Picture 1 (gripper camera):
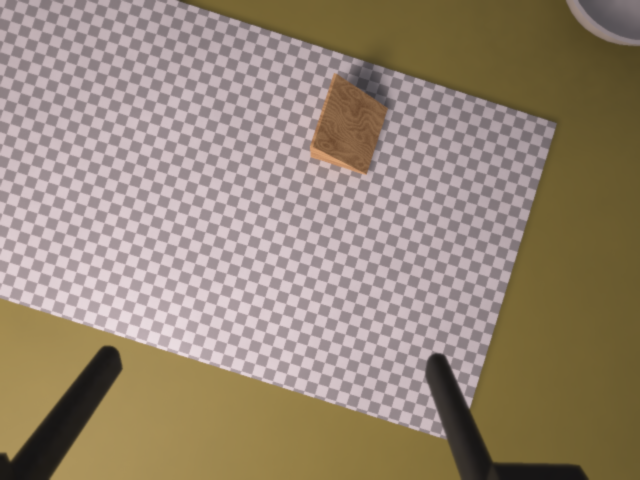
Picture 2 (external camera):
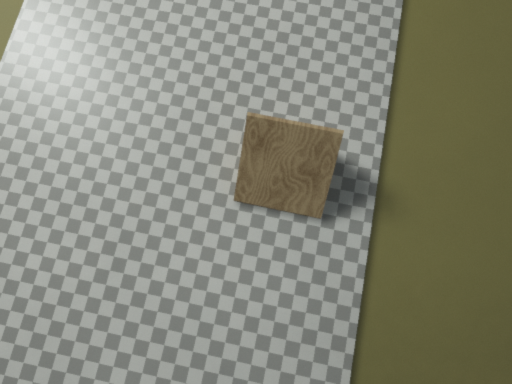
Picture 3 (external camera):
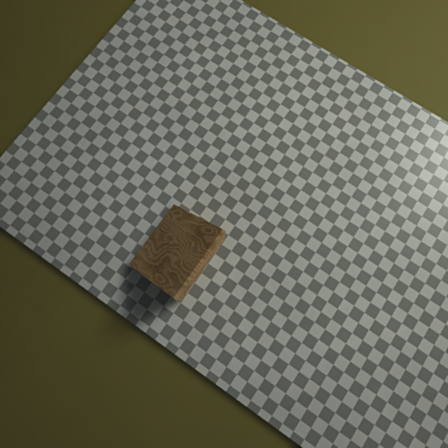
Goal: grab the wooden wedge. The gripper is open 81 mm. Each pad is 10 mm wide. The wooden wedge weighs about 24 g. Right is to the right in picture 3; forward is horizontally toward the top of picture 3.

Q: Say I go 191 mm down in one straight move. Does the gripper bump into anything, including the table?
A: Yes.
